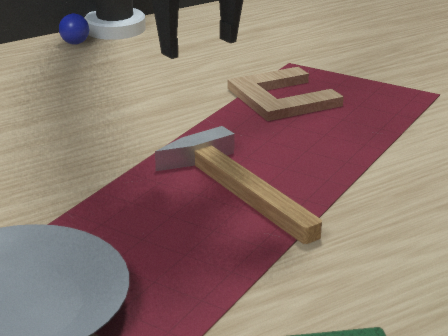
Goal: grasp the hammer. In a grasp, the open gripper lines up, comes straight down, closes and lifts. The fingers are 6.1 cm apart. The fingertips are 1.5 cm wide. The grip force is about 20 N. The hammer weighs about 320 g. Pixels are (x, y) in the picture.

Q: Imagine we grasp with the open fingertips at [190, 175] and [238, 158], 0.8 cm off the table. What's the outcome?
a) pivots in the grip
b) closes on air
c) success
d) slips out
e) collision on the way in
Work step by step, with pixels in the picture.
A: Way in: clear.
The fingers overlap it by 0.9 cm from their tips.
Width at the pads: 2.1 cm
Once gripped, the pads press on it head-on.
Weight: about 320 g
Center of mass: [205, 152], 2.5 cm horizontally from the middle of where it's gripped
The pads can hold that.
Answer: c
